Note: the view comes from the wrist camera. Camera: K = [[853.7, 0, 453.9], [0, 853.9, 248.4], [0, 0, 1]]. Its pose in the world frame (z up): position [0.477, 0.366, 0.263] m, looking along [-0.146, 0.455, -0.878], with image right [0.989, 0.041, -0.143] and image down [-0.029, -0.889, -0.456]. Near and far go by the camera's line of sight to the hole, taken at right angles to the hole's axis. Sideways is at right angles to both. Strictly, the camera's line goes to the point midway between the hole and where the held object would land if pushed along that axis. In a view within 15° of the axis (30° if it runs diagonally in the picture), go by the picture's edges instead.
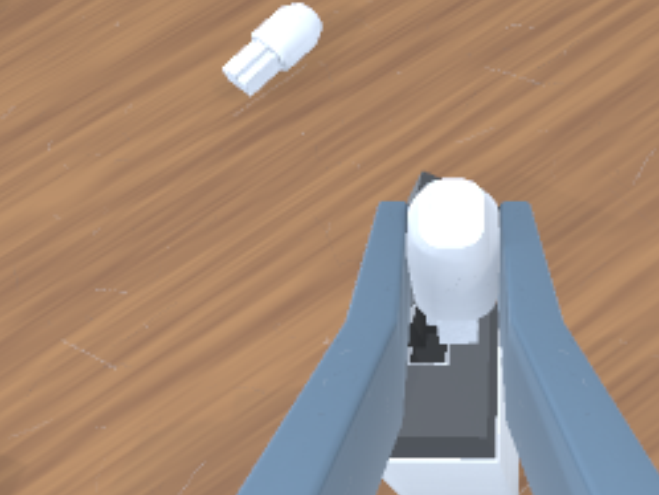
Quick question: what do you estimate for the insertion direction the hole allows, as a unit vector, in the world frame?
[0.00, 0.00, -1.00]
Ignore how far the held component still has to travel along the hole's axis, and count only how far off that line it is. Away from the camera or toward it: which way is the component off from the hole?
toward
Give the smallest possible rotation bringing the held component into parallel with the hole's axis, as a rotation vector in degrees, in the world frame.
[0, -6, 0]
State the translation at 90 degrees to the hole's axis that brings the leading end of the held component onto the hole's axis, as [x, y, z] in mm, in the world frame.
[-8.4, 3.1, 0.0]
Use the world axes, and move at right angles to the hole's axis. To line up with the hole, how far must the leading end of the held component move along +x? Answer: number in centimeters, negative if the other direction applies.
-0.84
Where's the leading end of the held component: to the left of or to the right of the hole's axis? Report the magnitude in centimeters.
0.65 cm right
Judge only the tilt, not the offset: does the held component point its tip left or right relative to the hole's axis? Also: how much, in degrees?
6° left
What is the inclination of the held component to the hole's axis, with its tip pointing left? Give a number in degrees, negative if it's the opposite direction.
6
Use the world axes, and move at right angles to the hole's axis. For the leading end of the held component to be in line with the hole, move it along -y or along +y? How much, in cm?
0.31 cm +y
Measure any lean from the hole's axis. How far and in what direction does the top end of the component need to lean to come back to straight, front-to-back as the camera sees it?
2° away from the camera
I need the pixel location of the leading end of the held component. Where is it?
[459, 312]
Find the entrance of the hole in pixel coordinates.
[429, 334]
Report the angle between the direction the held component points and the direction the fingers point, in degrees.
61
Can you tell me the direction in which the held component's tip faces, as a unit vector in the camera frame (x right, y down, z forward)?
[0.03, 0.46, 0.89]
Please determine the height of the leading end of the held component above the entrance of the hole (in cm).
1.77
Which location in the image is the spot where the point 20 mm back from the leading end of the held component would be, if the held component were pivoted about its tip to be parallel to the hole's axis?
[440, 261]
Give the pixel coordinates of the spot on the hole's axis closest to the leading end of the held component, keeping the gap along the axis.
[412, 297]
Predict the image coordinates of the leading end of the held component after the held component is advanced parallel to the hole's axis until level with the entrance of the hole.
[471, 348]
